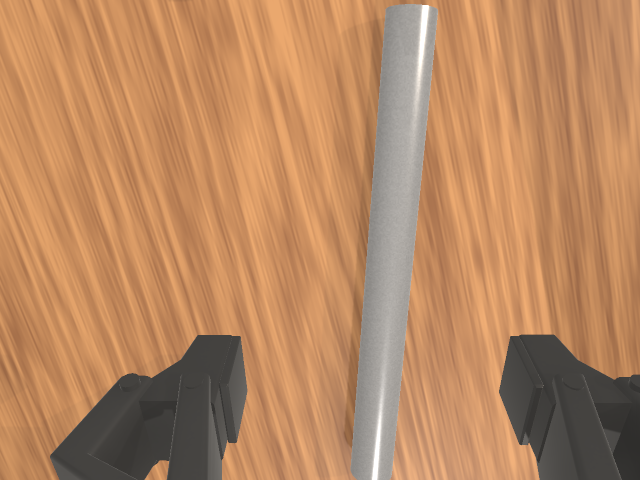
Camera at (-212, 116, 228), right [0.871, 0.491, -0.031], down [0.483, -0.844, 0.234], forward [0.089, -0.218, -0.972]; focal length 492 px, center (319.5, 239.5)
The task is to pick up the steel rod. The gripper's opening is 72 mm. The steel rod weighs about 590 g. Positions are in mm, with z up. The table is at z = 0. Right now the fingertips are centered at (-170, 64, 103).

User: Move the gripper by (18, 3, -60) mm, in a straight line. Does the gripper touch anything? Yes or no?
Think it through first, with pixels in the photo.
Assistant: Path of the gripper's tip: (373, 363) to (405, 305)
Height above the table: 103 mm to 42 mm
Nothing is in the way.
Answer: No

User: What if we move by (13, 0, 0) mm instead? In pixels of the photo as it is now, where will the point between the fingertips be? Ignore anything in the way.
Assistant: (413, 385)

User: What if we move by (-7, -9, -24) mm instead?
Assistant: (335, 340)

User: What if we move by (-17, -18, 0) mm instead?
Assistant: (287, 385)

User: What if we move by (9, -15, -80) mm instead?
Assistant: (360, 313)

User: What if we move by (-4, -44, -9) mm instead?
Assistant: (288, 455)

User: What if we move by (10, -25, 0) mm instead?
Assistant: (357, 448)

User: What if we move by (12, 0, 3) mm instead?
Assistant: (410, 389)

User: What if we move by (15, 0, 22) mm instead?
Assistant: (433, 436)
